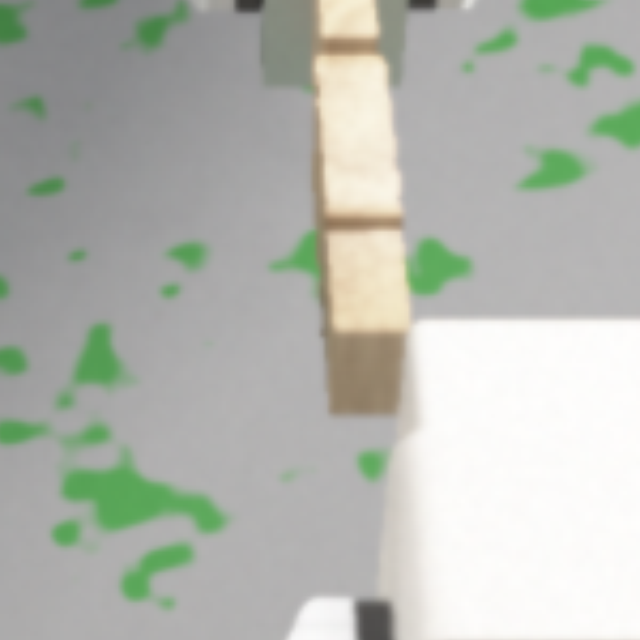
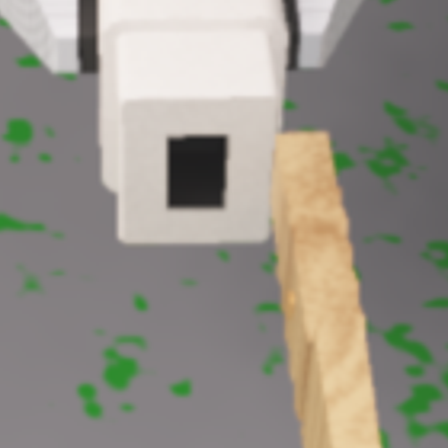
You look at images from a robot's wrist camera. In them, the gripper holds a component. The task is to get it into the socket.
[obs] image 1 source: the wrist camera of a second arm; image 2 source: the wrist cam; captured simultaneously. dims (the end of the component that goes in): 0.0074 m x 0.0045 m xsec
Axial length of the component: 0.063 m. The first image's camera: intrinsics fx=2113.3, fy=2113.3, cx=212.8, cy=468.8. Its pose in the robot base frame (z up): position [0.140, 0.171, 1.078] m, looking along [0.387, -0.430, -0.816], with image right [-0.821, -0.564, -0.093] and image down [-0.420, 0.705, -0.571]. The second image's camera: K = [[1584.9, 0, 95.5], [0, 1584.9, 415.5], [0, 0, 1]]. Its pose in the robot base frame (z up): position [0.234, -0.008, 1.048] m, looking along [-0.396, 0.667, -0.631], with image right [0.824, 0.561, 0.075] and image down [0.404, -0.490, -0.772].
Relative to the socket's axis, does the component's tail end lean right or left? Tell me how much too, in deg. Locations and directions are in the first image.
1° left

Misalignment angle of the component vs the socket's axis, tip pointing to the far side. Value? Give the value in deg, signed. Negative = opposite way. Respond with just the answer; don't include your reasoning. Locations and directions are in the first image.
-3

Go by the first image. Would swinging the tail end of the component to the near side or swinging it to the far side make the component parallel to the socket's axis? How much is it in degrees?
3° to the near side

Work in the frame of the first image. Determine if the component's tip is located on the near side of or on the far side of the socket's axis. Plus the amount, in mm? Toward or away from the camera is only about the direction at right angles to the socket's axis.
3.4 mm to the near side

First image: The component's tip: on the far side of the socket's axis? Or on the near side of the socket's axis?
Near side
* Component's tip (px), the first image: (369, 374)
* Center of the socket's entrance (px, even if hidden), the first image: (516, 418)
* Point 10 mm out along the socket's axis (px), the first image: (501, 302)
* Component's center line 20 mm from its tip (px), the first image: (351, 169)
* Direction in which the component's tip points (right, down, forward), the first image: [0.01, 0.71, -0.70]
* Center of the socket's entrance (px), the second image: (196, 173)
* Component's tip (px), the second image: (297, 164)
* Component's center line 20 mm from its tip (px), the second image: (322, 323)
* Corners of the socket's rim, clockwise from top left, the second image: (167, 135), (229, 134), (225, 209), (165, 210)
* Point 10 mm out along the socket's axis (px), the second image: (202, 242)
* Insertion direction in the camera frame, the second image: [-0.01, -0.71, 0.70]
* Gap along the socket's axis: 1.7 mm
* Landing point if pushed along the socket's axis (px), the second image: (295, 152)
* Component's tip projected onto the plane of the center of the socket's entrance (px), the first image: (370, 395)

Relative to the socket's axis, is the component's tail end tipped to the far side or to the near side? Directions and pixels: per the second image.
Far side

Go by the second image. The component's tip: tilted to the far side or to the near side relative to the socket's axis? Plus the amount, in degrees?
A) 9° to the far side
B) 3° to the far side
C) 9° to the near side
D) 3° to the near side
D

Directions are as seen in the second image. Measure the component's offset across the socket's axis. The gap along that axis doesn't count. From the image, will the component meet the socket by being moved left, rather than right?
Yes

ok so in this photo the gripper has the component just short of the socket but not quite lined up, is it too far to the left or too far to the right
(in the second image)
too far to the right

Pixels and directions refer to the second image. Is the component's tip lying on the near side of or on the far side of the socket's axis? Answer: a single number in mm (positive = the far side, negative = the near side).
-0.7

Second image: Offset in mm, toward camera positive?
0.7 mm
